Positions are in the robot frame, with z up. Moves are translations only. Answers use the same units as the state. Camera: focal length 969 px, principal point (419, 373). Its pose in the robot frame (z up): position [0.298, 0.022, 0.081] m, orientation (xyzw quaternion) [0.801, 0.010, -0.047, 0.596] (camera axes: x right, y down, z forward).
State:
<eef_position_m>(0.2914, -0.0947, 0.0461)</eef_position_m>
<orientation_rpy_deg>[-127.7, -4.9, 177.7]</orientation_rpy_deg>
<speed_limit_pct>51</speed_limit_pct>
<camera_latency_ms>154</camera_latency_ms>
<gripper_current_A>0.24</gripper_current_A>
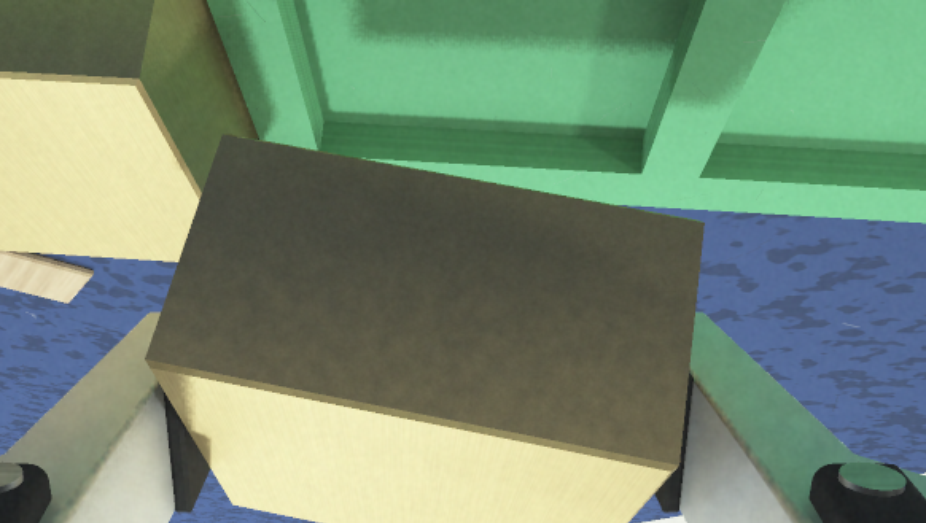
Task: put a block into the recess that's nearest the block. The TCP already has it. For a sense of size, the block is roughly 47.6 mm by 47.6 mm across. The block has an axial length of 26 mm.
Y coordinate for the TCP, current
-0.0947
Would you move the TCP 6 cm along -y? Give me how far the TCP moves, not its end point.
(0.0000, -0.0600, 0.0000)
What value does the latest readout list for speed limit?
51%
